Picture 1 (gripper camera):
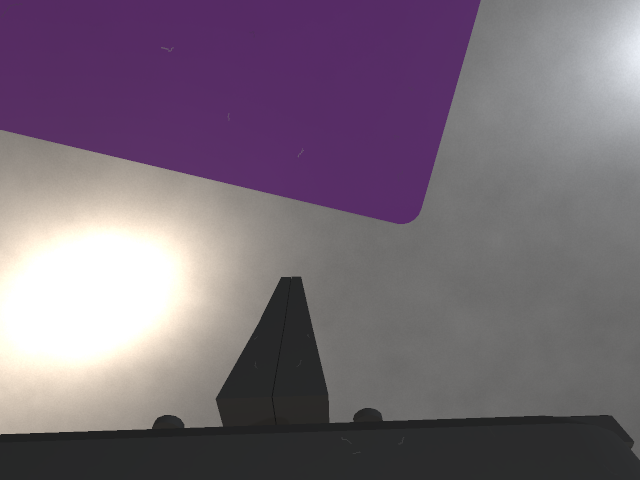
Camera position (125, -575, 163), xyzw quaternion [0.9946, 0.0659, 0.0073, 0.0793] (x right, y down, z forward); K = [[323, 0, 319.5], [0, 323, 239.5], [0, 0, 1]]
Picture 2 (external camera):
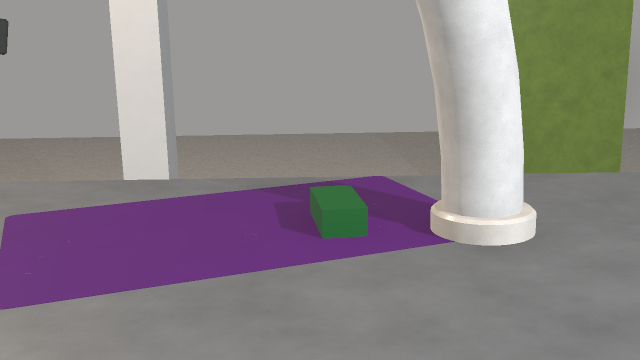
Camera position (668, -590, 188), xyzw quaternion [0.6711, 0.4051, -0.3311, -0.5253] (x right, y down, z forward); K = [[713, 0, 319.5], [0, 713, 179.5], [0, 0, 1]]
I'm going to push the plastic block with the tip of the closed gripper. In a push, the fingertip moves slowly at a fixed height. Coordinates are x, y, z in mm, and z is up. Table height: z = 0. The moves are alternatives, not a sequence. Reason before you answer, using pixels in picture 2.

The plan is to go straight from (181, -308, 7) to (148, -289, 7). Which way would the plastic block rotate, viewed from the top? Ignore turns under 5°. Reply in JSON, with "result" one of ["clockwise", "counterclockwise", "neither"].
Center of mass: (337, 210)
Path: (361, 237) to (361, 224)
Looking along the push, its line passes 22 mm right of the center of mass.
Pushing on the right turns it counterclockwise.
Answer: {"result": "counterclockwise"}

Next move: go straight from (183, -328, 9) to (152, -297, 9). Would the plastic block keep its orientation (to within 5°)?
Center of mass: (337, 210)
Path: (341, 239) to (355, 223)
Looking along the push, its line passes 24 mm right of the center of mass.
Pushing on the right turns it counterclockwise.
Answer: No

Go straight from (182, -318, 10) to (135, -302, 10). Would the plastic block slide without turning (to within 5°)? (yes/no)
Center of mass: (337, 210)
Path: (351, 236) to (341, 219)
The line of the push goes through the center of mass.
That leaves almost no lever to turn it.
Answer: yes
